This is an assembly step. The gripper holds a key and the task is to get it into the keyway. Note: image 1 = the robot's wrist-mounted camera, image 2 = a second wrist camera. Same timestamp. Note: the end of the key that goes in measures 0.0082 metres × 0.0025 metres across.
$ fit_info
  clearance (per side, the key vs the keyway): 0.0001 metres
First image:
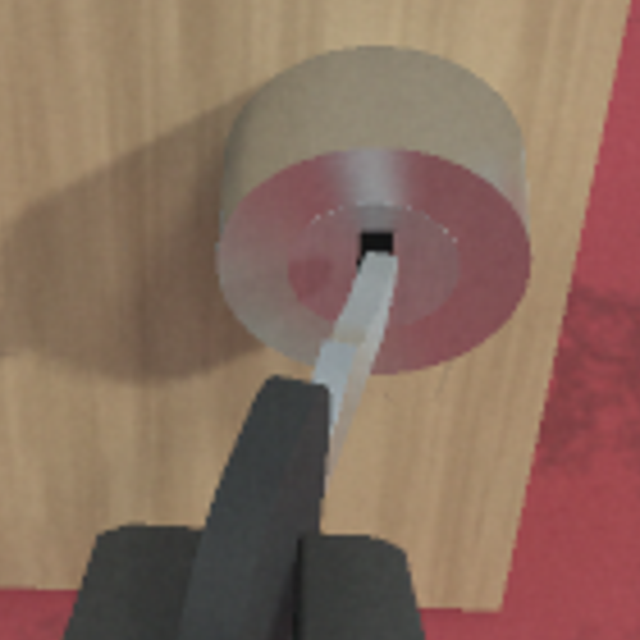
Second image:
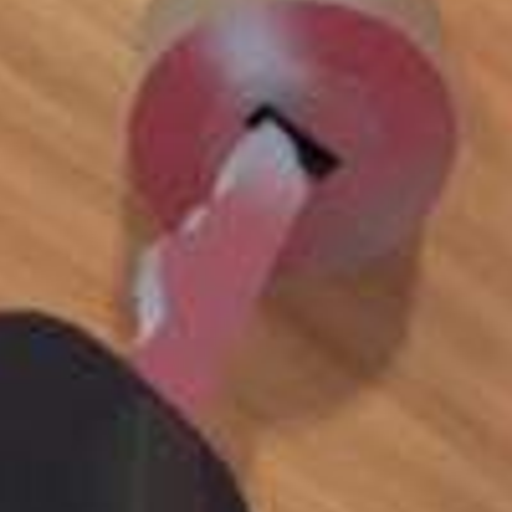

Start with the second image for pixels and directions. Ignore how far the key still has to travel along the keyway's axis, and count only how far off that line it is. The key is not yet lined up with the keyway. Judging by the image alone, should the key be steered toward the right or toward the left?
Toward the right
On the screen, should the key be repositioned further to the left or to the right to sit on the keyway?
It should be repositioned further to the right.
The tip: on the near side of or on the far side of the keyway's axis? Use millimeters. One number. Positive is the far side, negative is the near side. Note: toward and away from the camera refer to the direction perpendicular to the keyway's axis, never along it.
-2.2
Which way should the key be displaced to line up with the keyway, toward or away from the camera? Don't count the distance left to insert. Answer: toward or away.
away
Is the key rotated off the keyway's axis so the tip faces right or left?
right
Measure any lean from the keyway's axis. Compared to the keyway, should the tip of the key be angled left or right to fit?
Left.
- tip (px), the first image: (381,267)
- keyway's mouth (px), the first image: (373,268)
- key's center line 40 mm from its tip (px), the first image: (260,585)
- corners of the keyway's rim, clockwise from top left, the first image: (360,229), (394,230), (386,305), (353,304)
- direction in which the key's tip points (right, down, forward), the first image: [0.25, -0.62, 0.74]
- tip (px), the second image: (269,138)
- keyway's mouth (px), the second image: (292,141)
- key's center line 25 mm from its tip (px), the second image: (157,360)
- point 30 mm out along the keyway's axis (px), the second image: (295,414)
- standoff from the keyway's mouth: 2.7 mm
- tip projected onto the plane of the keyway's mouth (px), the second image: (269,117)
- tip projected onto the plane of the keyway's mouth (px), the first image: (381,243)
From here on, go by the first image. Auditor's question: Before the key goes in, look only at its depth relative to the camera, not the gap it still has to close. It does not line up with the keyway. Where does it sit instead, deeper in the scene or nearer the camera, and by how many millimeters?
Nearer the camera, 2.8 mm
